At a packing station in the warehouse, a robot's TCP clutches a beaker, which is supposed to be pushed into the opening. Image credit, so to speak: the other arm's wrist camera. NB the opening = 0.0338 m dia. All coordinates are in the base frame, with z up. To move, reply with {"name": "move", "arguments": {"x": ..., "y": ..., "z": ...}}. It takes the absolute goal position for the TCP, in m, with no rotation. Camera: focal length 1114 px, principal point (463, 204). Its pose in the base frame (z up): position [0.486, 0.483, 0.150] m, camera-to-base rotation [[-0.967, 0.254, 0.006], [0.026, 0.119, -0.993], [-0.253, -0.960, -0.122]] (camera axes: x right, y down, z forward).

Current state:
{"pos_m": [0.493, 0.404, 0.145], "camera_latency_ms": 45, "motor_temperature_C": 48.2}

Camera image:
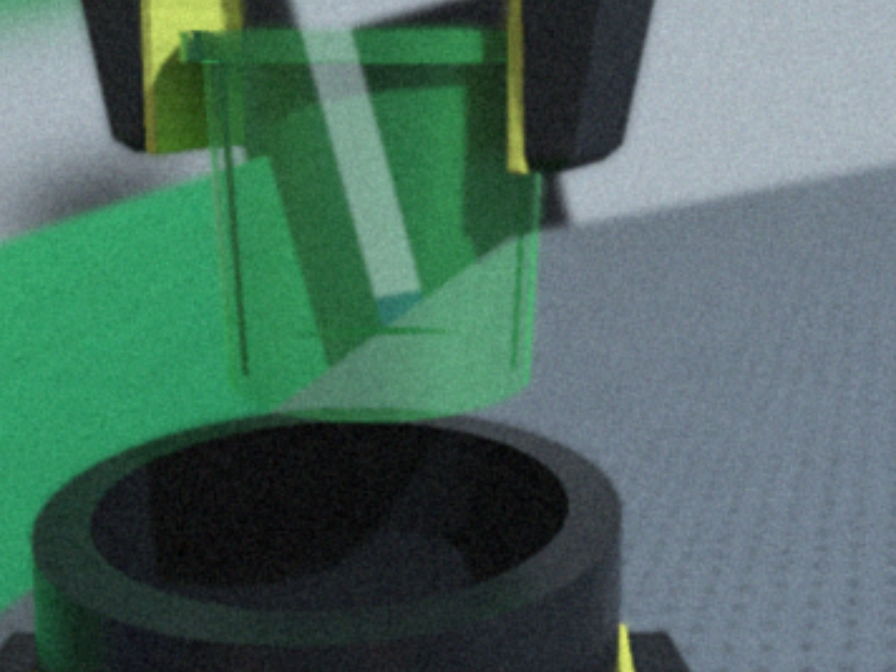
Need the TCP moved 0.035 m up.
{"name": "move", "arguments": {"x": 0.493, "y": 0.404, "z": 0.180}}

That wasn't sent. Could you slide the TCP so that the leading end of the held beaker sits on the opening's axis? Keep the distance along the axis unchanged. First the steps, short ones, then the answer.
Now at [0.493, 0.404, 0.145]
Move by [0.003, 0.004, 0.001]
x: 0.493 + 0.003 = 0.496
y: 0.404 + 0.004 = 0.408
z: 0.145 + 0.001 = 0.146
=> {"name": "move", "arguments": {"x": 0.496, "y": 0.408, "z": 0.146}}
